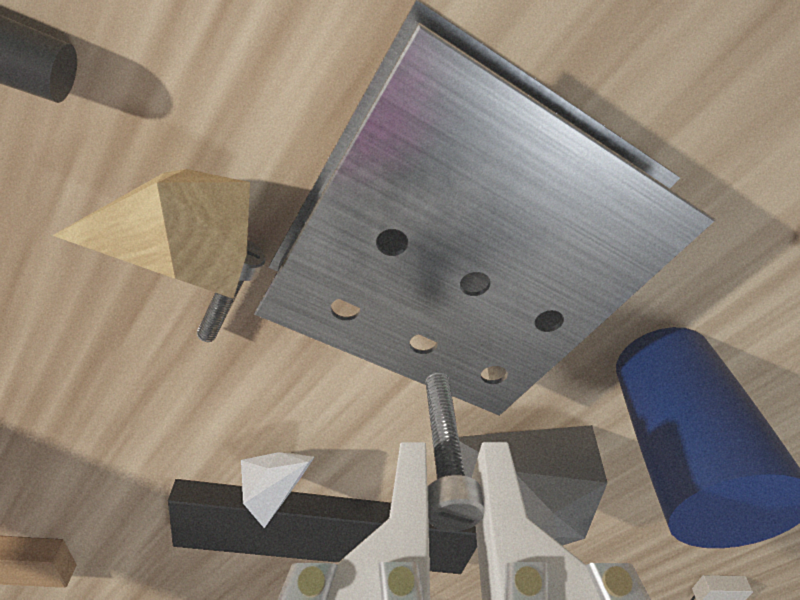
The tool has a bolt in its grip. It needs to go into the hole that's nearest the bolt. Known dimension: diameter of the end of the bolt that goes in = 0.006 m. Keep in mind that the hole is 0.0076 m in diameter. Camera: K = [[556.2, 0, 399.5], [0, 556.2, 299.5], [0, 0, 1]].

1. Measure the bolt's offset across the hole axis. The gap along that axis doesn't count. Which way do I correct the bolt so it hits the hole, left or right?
left
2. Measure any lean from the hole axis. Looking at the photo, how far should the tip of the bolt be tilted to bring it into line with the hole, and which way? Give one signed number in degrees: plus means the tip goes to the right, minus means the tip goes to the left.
3°
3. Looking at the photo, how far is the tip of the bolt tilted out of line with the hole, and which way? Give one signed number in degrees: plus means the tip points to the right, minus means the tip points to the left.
-3°
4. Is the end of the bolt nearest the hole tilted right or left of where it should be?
left
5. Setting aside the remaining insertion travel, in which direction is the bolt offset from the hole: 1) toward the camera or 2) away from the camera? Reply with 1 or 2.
1
